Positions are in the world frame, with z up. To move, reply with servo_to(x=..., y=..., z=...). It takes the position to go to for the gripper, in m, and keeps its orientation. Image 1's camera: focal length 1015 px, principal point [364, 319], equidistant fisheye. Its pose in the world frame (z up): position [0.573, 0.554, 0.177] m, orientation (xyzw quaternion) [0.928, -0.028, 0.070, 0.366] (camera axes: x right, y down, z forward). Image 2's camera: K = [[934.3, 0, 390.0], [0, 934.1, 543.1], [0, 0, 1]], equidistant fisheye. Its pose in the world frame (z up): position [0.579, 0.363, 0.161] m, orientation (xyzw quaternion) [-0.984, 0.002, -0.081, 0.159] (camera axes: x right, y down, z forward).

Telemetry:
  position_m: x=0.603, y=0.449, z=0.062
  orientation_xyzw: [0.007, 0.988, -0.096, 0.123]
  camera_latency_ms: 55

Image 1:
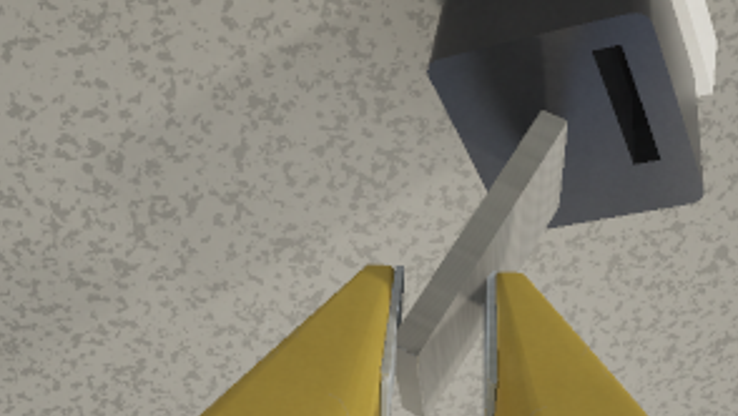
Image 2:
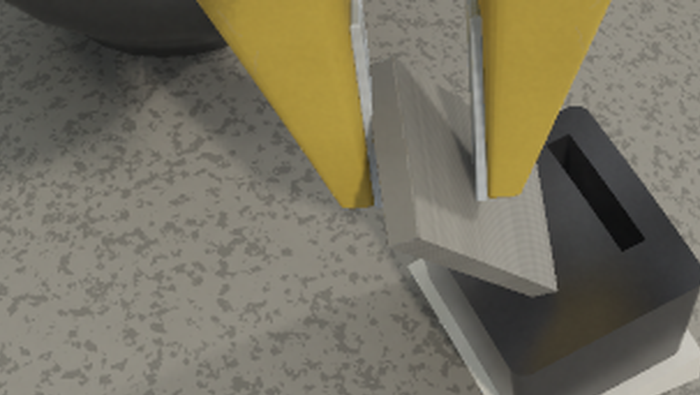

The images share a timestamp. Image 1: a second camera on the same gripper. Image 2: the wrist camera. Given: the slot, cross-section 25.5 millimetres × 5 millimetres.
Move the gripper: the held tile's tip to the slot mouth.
servo_to(x=0.616, y=0.458, z=0.062)
